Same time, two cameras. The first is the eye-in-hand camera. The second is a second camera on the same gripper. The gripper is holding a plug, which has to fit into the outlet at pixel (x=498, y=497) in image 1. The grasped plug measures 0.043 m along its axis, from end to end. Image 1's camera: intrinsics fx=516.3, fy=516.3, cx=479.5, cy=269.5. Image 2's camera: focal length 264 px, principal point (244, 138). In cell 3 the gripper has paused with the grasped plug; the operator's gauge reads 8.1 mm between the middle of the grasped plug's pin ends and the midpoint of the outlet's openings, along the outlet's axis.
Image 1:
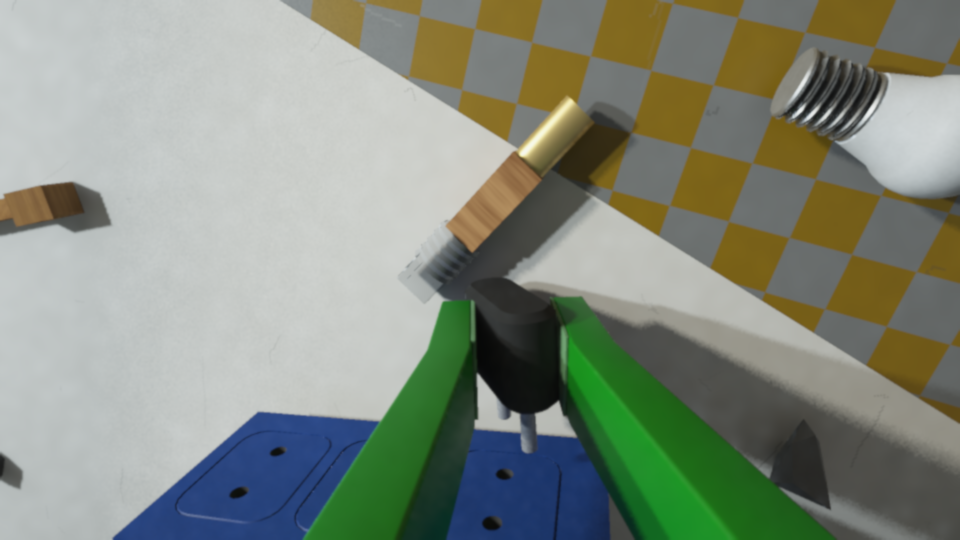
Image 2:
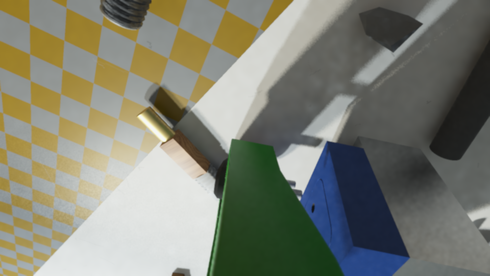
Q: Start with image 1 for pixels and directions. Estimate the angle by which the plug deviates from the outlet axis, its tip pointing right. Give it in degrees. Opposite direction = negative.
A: 2.4
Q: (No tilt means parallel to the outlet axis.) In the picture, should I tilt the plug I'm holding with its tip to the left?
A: Yes
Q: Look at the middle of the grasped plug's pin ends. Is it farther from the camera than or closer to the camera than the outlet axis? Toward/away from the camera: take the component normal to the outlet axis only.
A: farther
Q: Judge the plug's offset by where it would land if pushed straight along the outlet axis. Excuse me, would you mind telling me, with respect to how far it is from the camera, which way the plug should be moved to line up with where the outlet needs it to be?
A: Nearer the camera
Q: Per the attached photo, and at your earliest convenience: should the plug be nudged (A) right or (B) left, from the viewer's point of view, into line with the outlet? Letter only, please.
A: B
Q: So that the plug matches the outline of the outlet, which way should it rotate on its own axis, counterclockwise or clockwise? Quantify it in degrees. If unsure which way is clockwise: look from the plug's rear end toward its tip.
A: clockwise, 30.9 deg
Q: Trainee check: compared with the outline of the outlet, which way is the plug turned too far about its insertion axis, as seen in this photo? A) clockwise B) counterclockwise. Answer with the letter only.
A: B
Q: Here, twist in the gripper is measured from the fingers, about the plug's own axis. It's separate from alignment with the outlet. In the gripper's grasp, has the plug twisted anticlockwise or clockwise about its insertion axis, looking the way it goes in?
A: Anticlockwise
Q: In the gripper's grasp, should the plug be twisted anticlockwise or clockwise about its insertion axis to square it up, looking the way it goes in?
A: Clockwise
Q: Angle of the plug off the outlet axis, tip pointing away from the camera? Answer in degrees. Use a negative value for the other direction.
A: -0.4
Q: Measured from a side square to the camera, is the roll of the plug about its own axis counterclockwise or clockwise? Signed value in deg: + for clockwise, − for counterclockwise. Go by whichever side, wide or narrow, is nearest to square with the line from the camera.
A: -20.5
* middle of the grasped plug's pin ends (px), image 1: (516, 432)
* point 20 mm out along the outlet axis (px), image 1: (496, 431)
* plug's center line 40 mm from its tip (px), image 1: (507, 304)
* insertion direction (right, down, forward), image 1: [0.04, 0.96, 0.27]
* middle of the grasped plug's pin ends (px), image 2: (298, 189)
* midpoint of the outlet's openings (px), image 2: (315, 223)
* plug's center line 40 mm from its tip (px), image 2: (224, 176)
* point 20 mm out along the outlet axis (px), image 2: (274, 215)
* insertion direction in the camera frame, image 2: [0.98, 0.20, 0.02]
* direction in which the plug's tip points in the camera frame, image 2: [0.99, 0.17, -0.01]
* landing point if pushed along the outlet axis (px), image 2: (312, 192)
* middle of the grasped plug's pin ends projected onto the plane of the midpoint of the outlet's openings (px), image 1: (517, 456)
